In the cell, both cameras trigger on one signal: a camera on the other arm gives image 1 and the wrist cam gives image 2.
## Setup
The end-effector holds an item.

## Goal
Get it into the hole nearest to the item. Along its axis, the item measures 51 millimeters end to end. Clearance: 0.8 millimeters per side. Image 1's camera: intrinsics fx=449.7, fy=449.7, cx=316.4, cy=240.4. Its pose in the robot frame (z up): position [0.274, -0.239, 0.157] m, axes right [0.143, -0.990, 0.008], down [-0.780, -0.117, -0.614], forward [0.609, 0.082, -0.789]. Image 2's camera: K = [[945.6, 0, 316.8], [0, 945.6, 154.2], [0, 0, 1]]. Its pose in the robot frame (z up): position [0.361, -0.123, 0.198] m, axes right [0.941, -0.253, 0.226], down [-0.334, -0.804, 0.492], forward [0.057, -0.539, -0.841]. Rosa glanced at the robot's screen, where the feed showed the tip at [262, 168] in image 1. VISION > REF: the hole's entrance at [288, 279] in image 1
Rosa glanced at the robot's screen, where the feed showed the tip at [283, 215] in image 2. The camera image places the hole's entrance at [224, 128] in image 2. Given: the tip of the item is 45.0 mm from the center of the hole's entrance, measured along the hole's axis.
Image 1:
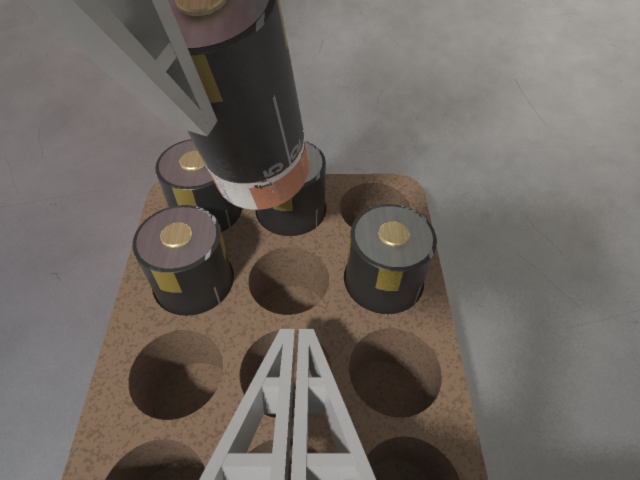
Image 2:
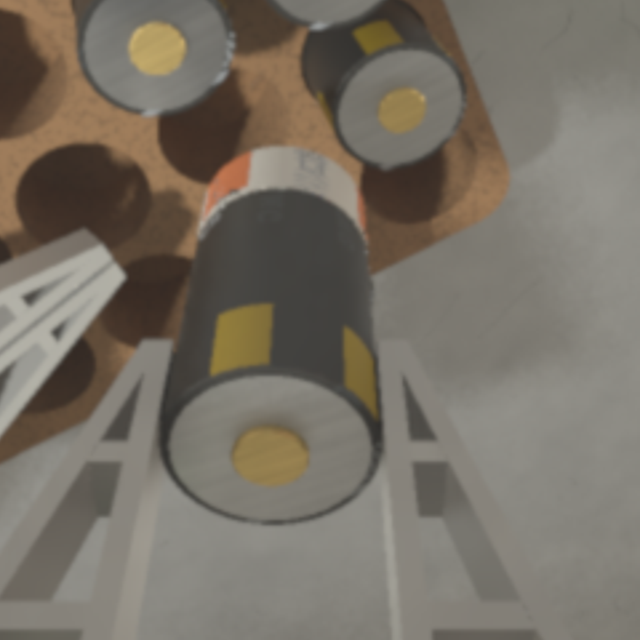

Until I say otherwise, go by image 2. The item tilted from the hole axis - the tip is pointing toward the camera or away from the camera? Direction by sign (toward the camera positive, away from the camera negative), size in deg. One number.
-3.9
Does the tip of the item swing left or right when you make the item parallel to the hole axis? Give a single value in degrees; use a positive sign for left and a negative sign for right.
12.5
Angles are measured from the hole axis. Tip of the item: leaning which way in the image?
Right
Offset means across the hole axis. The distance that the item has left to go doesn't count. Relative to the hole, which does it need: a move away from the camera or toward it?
away
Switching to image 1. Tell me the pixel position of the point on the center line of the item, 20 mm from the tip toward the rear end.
[244, 118]
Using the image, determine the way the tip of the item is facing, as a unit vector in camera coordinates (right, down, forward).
[0.09, 0.44, 0.89]
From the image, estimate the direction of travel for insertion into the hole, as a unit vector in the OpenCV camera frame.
[-0.01, 0.61, 0.79]
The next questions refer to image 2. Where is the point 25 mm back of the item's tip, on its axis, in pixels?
[278, 313]
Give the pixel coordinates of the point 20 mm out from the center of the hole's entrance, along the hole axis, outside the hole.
[239, 178]
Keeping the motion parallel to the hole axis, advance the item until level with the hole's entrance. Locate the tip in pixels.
[240, 93]
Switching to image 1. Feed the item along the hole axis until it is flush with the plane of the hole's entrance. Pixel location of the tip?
[273, 263]
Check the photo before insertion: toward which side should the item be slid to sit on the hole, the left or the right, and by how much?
The right, 4.8 mm
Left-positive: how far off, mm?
4.8 mm
